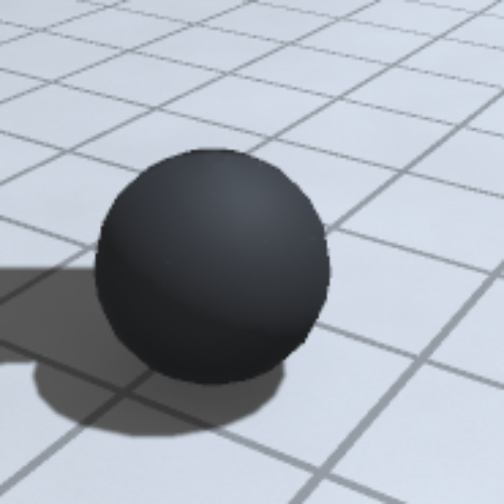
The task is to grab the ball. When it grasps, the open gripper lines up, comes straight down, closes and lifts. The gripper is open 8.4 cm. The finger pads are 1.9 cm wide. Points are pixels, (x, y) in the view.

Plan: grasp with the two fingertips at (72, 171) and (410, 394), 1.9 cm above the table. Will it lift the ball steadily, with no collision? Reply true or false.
true
